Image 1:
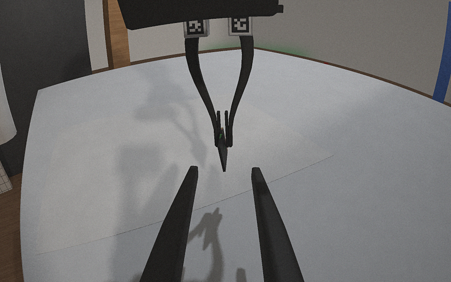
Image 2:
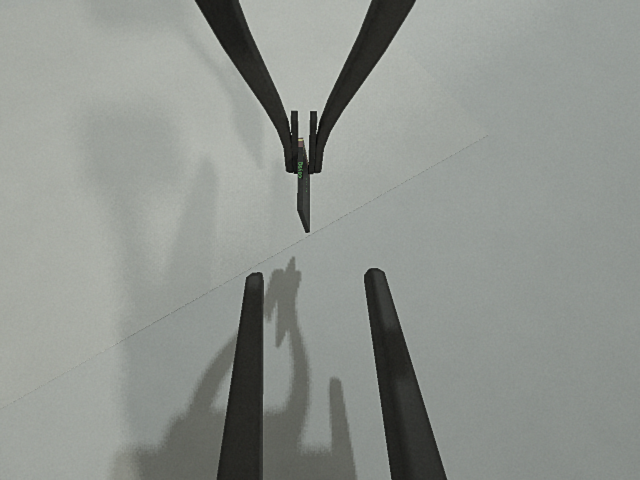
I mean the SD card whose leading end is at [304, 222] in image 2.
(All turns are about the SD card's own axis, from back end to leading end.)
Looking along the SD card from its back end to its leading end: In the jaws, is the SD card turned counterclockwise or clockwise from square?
Clockwise
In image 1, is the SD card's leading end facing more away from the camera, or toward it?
Toward
